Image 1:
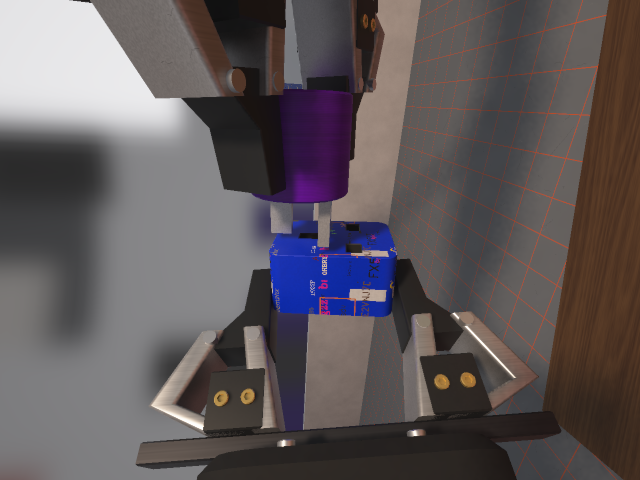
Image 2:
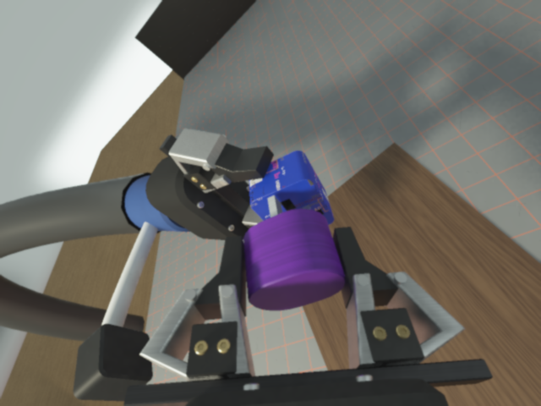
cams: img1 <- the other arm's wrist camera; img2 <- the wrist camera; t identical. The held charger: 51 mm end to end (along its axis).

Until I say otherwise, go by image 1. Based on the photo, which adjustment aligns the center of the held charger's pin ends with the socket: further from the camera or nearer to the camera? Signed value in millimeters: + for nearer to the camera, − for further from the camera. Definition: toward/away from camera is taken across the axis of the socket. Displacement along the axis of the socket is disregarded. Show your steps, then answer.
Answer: Image 1: tip at (301,233), socket at (329,236)
Image 2: tip at (280,207), socket at (293,212)
Let g be the gap along the axis, d the offset away from image 1's camera, and s the offset to the right in image 1
s ≈ -11.5 mm
In image 1 it looks 1.0 mm out along the axis: 0.93 g + 0.38 d + 0.02 s = 1.0
In image 2 it looks -6.8 mm across the axis (right is positive): 0.92 d + 0.39 s = -6.8
Solving: g = 2.4 mm, d = -2.5 mm
So: -2.5

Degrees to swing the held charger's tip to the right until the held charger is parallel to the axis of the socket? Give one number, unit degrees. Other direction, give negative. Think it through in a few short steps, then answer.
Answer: Tip at (301,233)
50 mm back along its center line: (301,95)
If it were straight, that would be at (297,95)
The difference has a component of 3.7 px to the right
At about 2.96 px/mm, that's 3.7 / 2.96 = 1.2 mm
Its back end leans asin(1.2 / 50) = 1° that way, so its tip points to the left
So: 1

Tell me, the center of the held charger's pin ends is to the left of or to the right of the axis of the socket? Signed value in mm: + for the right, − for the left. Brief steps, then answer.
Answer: Tip at (301,233), socket at (329,236)
Gap along the axis ≈ 2.4 mm
Pushed straight in, it lands at (301,238)
Its miss has a component of 28.6 px to the left
Scale that way ≈ 2.48 px/mm
Offset = 28.6 / 2.48 = 11.5 mm
So: -11.5

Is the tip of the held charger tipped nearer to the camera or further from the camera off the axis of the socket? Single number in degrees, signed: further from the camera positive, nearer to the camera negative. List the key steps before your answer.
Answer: If it were straight, the held charger would be seen about 68° from end-on
It's seen about 70° from end-on
Its back end leans 70 - 68 = 2° further from the camera, so its tip points nearer to the camera
So: -2

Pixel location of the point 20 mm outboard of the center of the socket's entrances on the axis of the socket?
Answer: (330,187)

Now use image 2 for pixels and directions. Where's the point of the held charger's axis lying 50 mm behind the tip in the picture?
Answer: (296,292)

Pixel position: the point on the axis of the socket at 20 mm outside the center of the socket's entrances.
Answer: (298,240)

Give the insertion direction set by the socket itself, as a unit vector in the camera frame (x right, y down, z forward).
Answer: [-0.09, -0.75, 0.66]

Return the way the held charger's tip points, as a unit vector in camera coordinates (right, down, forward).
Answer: [-0.12, -0.75, 0.65]

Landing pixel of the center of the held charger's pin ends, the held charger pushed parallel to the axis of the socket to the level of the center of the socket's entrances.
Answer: (279,204)

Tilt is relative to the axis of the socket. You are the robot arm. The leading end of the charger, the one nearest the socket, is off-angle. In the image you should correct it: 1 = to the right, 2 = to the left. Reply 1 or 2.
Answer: 1

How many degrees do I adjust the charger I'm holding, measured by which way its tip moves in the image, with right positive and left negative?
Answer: 2°
